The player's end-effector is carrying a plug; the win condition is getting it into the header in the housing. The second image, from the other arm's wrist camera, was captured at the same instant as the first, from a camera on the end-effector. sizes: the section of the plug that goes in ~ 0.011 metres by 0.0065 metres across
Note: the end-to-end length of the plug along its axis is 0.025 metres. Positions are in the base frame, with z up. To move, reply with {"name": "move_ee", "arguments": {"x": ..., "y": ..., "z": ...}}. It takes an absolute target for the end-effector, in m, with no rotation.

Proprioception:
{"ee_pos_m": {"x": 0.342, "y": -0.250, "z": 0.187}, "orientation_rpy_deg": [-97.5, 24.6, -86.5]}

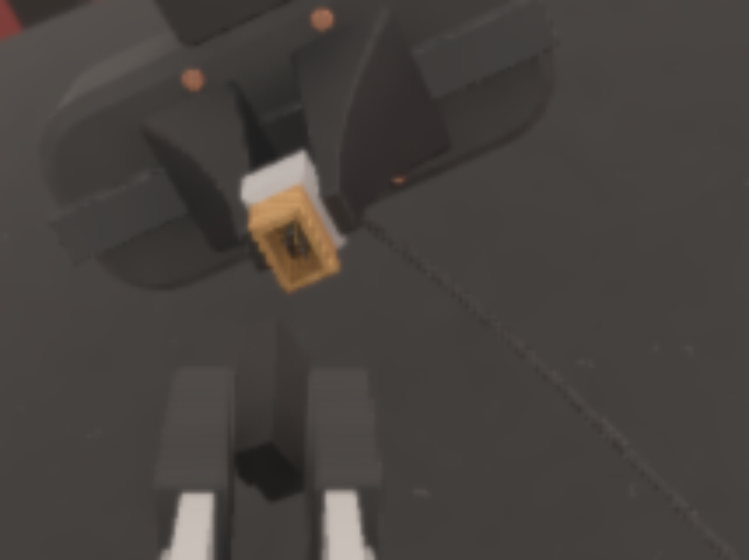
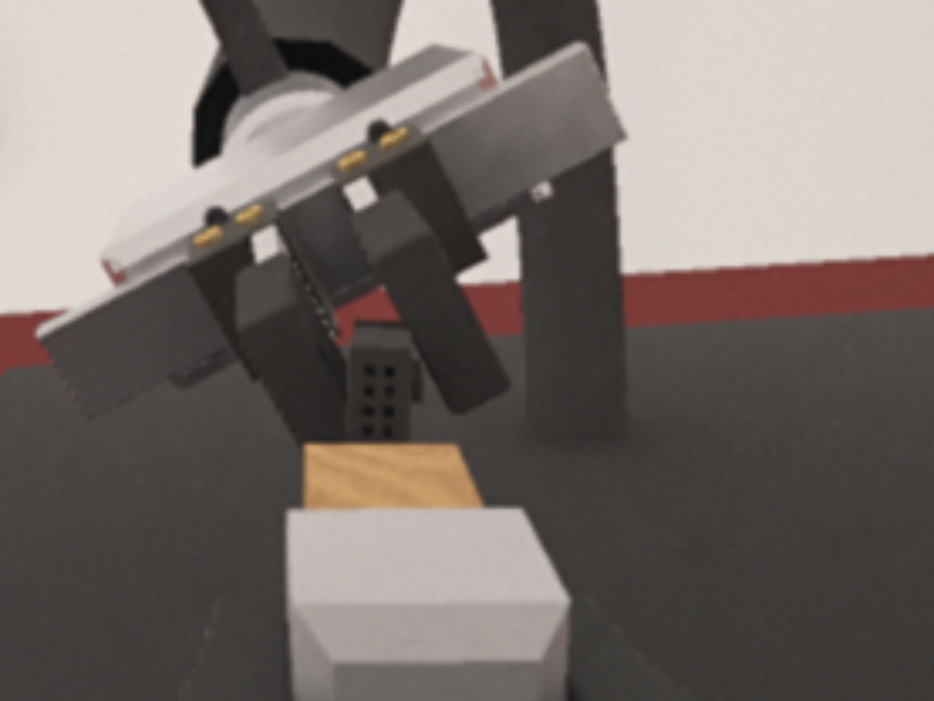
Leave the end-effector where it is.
{"name": "move_ee", "arguments": {"x": 0.342, "y": -0.250, "z": 0.187}}
